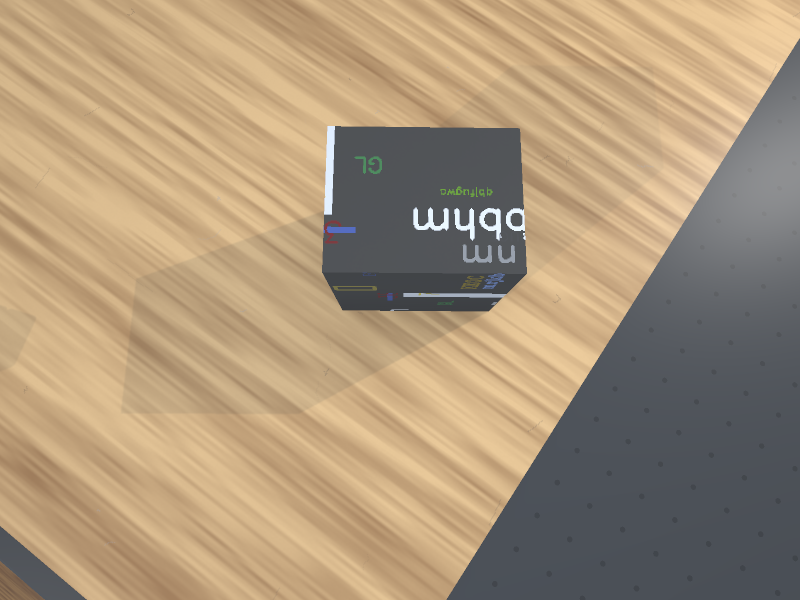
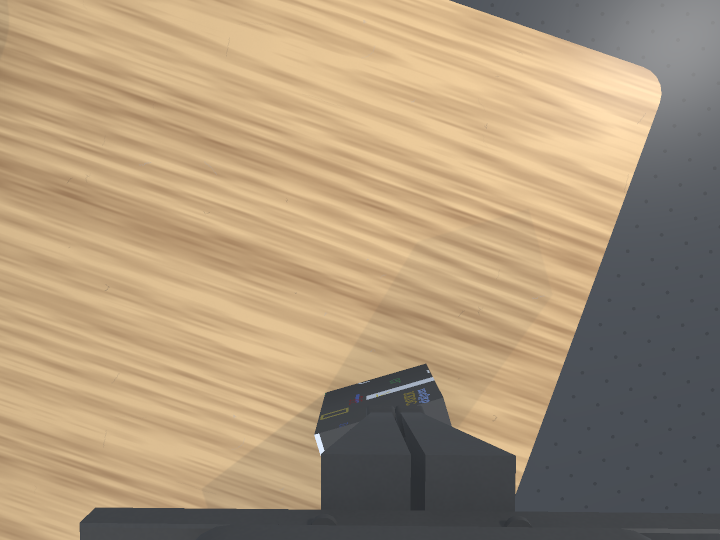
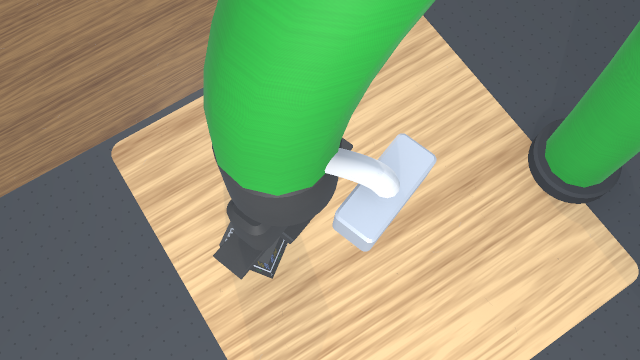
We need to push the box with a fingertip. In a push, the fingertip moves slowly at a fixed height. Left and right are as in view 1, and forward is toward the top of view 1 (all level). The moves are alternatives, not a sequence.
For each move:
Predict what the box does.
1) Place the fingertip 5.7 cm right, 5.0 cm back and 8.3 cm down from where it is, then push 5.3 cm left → It slides, and turns clockwise by about 20° (seen from above).
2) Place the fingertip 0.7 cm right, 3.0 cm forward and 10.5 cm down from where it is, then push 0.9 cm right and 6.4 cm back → It slides, and turns clockwise by about 40° (seen from above).
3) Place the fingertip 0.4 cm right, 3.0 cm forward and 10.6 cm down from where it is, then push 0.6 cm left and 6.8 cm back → It slides, and turns clockwise by about 15° (seen from above).
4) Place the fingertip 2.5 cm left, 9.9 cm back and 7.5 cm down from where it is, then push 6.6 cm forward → It slides, and turns clockwise by about 45° (seen from above).
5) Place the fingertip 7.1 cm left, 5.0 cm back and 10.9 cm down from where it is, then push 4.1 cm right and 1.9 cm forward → It slides, and turns clockwise by about 15° (seen from above).
